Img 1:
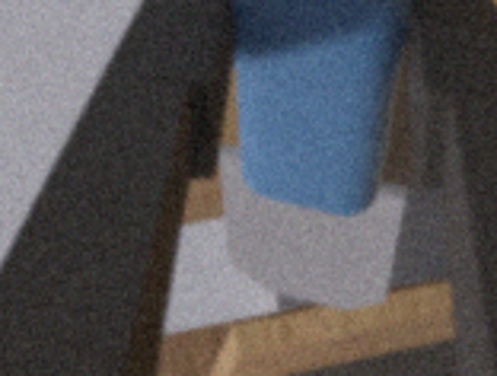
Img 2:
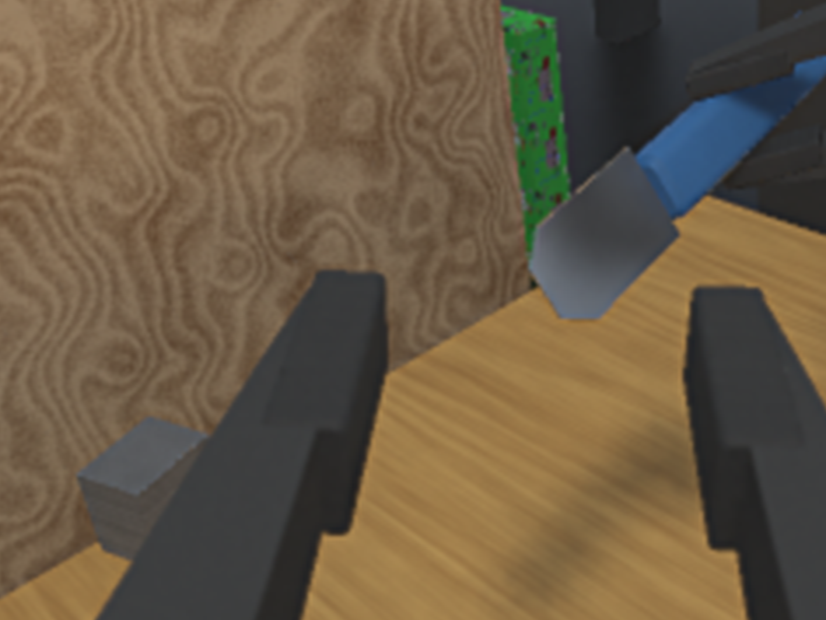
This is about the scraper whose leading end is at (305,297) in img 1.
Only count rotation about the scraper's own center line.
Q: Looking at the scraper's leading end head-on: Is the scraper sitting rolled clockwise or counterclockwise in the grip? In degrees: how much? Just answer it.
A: 12.1° counterclockwise
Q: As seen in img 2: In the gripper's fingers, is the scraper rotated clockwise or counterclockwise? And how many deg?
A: 12.1° counterclockwise
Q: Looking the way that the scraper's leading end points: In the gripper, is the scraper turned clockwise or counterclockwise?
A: clockwise
